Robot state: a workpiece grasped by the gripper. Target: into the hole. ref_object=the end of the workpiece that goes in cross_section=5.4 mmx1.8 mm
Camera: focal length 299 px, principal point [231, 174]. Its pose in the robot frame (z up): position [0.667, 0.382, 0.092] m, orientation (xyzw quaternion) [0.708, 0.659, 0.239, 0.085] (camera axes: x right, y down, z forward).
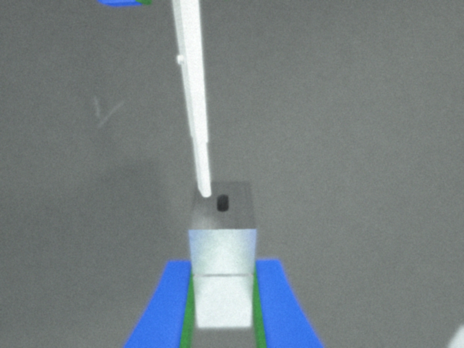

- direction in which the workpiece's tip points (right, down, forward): [0.05, 0.91, 0.42]
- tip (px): [204, 191]
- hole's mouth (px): [222, 202]
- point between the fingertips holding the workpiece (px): [185, 0]
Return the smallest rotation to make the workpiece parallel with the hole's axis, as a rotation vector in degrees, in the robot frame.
[0, 8, -2]
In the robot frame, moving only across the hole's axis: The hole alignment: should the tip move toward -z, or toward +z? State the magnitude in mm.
+z, 1.0 mm
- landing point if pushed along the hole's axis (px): [205, 202]
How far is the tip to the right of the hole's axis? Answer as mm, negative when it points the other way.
-3.8
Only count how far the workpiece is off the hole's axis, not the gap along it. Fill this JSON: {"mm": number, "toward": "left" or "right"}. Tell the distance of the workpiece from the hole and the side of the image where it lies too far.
{"mm": 3.8, "toward": "left"}
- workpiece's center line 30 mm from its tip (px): [188, 32]
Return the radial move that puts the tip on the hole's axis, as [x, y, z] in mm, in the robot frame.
[0.1, 3.7, 1.0]
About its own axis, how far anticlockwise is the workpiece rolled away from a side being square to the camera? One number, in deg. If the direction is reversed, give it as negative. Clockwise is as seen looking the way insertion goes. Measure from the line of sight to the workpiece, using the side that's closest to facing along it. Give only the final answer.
11
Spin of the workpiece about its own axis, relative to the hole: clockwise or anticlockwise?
anticlockwise
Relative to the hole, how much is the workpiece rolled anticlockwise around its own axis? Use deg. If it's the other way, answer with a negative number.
17
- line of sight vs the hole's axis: 52°
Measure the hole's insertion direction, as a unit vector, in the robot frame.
[1.00, 0.00, -0.09]
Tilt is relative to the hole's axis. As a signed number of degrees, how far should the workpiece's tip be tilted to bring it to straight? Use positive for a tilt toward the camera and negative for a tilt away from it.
-7°
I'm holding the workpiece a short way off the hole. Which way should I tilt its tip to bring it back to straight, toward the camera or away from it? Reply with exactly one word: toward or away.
away
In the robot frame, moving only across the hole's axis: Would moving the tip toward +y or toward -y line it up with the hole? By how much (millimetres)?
+y, 3.7 mm
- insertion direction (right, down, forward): [0.00, 0.85, 0.53]
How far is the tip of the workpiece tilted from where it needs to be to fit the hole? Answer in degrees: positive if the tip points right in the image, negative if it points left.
+3°
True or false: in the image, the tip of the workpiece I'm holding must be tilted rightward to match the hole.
False
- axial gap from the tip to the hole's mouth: 2.9 mm
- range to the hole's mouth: 6.4 cm
